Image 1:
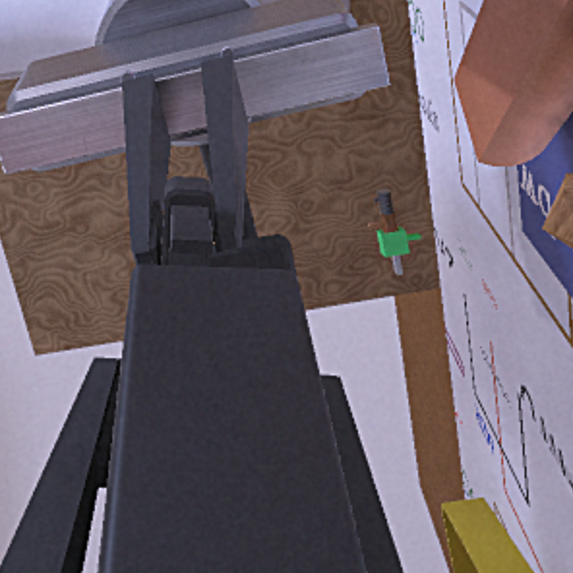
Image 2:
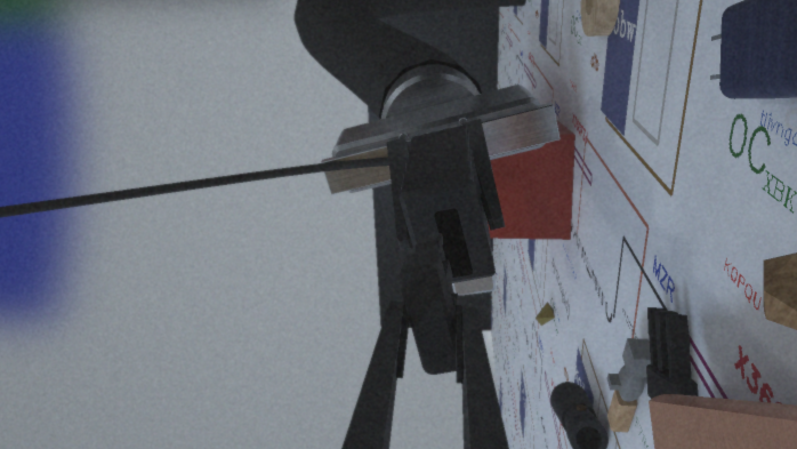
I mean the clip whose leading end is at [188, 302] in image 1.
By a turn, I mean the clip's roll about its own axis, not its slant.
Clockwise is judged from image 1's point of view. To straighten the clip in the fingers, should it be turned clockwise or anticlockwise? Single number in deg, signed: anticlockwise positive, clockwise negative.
17

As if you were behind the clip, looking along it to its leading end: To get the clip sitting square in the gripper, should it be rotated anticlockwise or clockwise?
Clockwise

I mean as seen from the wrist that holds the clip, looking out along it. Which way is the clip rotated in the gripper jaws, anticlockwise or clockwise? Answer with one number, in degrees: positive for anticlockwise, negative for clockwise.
17

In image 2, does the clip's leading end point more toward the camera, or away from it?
Away

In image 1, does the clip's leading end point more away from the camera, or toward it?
Toward
